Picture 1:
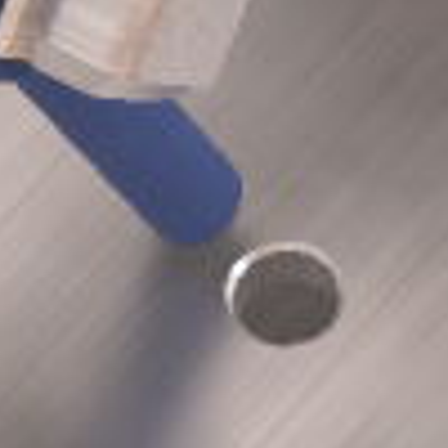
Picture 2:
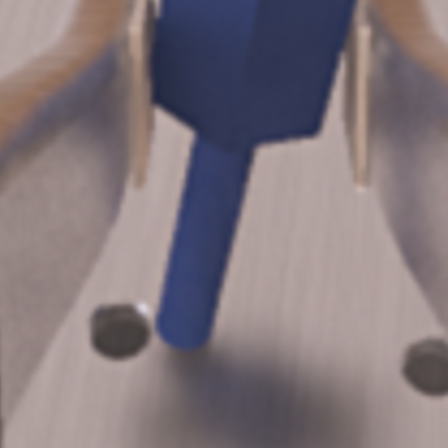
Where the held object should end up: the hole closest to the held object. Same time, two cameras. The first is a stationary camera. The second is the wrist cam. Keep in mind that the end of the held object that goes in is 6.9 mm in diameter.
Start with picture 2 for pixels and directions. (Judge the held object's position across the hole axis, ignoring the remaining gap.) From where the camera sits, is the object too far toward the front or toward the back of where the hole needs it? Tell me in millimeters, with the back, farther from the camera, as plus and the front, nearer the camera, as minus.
-3.0 mm
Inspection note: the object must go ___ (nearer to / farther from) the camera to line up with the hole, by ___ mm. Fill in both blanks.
Farther from, 3.0 mm
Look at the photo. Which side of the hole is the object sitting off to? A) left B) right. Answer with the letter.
B
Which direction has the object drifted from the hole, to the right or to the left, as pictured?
It has drifted to the right.
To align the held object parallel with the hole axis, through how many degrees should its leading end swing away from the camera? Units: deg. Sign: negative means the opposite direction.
11.5
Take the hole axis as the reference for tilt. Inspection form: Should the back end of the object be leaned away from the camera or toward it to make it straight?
The back end should be leaned 11.5° toward the camera.
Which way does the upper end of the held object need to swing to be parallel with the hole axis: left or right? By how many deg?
left, 13.1 deg
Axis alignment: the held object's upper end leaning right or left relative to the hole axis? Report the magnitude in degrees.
right, 13.1 deg
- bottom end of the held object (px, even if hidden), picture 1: (198, 203)
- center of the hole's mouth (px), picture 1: (285, 293)
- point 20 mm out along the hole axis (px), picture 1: (261, 135)
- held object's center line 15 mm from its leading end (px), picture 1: (111, 108)
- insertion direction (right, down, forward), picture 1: [-0.01, 0.36, 0.93]
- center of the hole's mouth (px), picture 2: (120, 329)
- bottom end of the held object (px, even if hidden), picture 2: (182, 330)
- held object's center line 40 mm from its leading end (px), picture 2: (240, 72)
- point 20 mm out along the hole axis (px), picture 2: (104, 244)
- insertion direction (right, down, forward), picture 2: [0.02, 0.64, 0.77]
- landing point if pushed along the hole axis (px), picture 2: (183, 341)
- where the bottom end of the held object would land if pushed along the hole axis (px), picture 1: (202, 224)
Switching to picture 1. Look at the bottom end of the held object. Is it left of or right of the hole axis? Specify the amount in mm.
left, 4.8 mm
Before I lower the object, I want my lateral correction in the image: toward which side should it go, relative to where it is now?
The right.
